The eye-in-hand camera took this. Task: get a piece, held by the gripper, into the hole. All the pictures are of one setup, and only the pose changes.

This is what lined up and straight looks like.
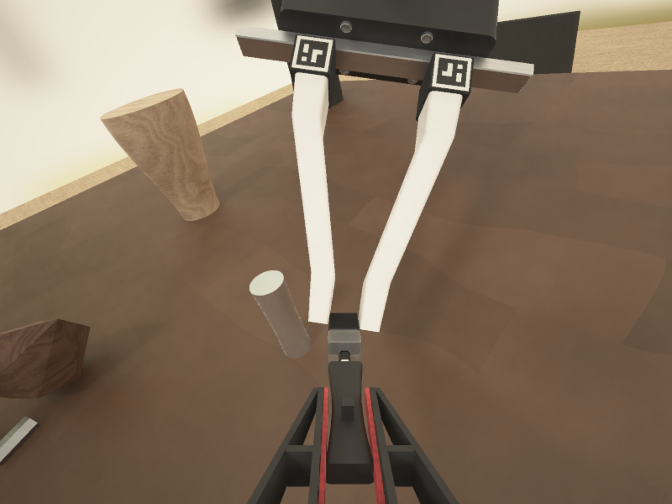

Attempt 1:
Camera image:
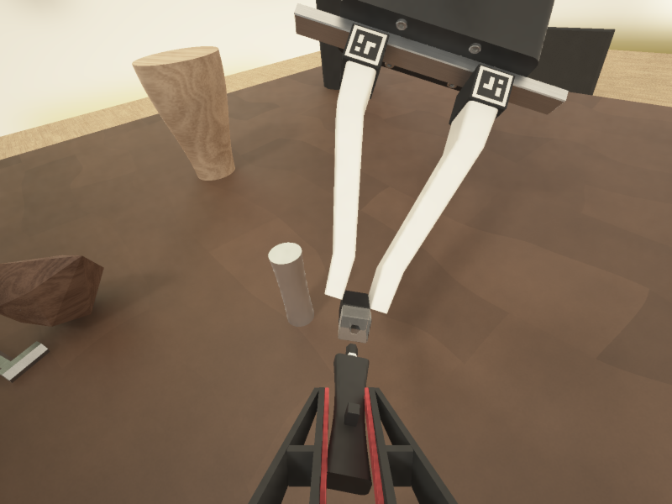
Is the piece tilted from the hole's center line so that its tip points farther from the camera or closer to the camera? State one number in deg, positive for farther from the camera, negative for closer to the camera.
-5

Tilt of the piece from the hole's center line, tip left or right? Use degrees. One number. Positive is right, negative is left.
3

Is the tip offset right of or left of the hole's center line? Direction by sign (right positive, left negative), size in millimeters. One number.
-1.3

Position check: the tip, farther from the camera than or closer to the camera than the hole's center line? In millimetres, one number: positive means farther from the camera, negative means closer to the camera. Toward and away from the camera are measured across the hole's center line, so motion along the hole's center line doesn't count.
-2.3

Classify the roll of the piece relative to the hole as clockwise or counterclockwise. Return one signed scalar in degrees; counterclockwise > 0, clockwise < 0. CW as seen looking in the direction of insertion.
-2
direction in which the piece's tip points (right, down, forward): [0.07, -0.41, 0.91]

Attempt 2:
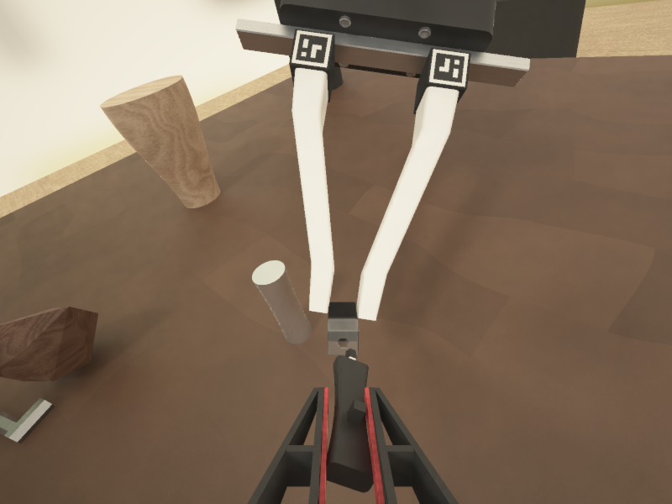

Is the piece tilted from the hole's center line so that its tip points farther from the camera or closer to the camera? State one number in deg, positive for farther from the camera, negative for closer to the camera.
0

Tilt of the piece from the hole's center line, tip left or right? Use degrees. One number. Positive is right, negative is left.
3

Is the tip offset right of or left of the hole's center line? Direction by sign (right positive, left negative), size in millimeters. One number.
2.6

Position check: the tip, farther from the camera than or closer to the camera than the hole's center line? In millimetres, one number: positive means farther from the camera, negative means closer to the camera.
-1.3

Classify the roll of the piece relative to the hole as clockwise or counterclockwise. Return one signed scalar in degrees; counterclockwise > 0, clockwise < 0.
-22
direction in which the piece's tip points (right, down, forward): [0.05, -0.32, 0.95]

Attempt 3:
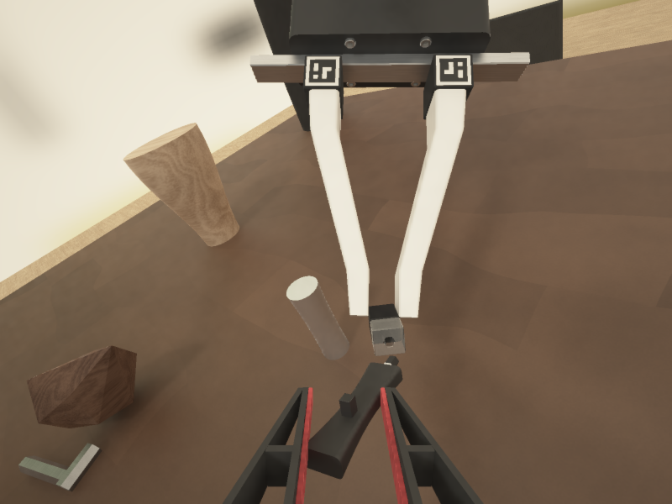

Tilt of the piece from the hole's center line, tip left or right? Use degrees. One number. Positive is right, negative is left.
29

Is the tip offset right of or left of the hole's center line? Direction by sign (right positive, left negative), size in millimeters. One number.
-0.3

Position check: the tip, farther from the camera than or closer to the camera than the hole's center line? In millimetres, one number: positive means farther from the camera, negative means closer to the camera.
1.0

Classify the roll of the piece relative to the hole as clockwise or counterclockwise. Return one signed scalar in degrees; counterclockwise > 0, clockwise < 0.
2
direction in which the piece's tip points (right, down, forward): [0.50, -0.25, 0.83]

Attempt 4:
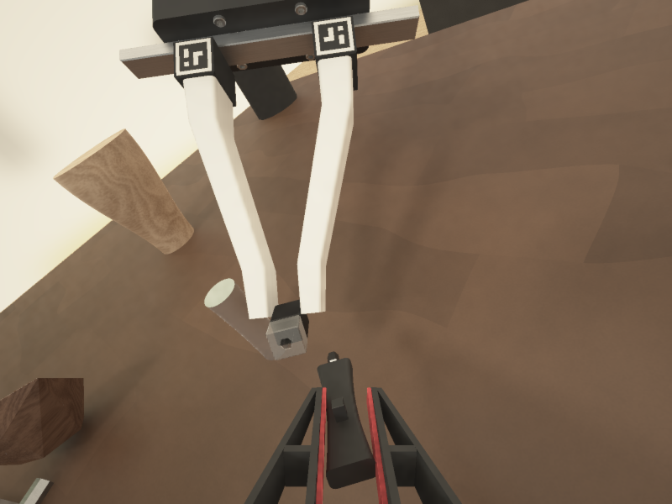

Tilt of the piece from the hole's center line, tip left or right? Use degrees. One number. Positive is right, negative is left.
-4

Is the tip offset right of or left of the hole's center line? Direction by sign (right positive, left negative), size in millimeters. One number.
16.3

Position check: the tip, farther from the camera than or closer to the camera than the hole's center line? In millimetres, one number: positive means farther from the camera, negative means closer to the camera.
3.6

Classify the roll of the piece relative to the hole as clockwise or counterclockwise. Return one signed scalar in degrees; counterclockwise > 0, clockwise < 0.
0
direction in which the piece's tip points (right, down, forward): [-0.10, -0.28, 0.96]

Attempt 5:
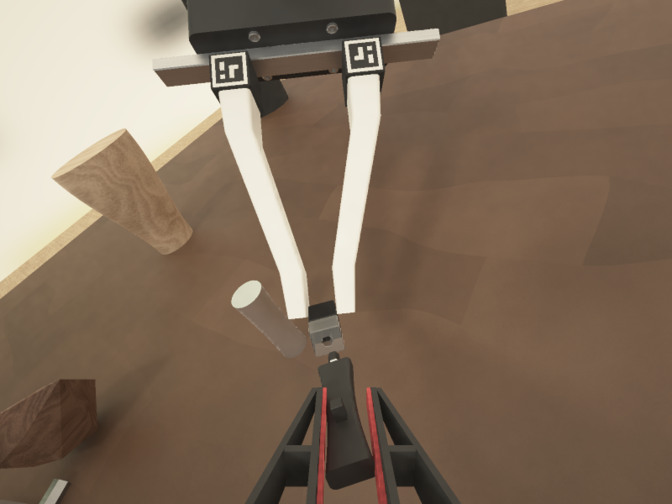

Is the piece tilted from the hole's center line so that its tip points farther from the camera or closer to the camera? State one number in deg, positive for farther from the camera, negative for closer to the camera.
0

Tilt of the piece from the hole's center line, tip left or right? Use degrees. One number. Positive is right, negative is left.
0

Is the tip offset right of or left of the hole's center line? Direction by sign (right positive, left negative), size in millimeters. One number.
1.4

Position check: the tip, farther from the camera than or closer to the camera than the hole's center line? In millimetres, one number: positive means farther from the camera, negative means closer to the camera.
0.3

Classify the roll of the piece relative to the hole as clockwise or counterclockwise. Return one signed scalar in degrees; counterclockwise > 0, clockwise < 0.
4
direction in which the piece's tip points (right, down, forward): [-0.09, -0.28, 0.96]

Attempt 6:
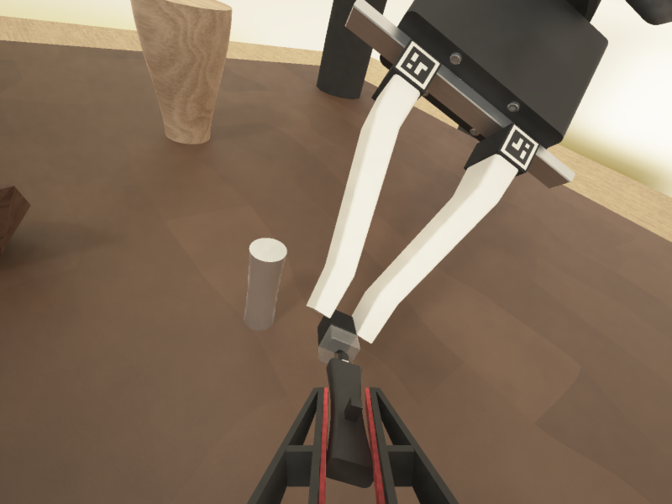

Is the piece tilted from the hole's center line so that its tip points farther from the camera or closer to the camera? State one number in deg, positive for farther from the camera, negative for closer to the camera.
4

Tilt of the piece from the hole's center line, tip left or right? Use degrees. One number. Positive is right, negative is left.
3

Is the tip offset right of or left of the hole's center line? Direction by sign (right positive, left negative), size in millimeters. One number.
1.2

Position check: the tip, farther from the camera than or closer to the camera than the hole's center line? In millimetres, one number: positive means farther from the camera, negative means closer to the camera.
-0.8

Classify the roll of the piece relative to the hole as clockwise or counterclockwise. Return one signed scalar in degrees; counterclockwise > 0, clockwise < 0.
6
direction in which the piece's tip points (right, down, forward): [-0.01, -0.26, 0.96]

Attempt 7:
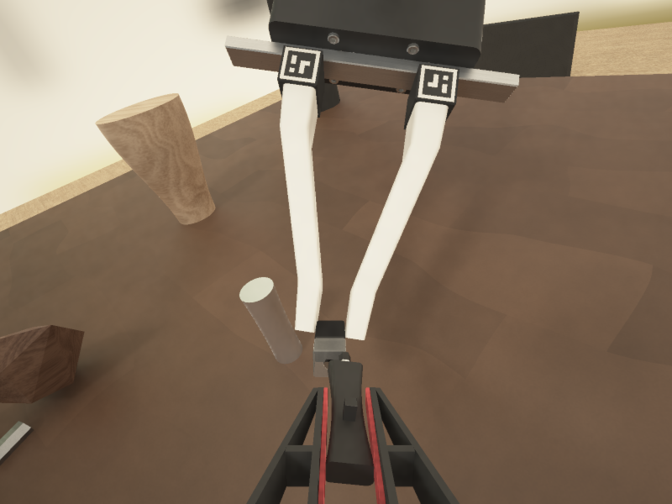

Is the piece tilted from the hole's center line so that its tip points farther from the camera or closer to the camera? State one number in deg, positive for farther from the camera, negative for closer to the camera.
0

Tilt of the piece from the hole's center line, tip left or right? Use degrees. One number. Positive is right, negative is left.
0

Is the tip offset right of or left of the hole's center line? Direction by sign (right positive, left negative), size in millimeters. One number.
5.3

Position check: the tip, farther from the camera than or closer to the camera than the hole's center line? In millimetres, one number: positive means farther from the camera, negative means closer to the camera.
-4.0

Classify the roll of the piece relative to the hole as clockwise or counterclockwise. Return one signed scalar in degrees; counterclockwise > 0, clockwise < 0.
-7
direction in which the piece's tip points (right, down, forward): [0.00, -0.27, 0.96]
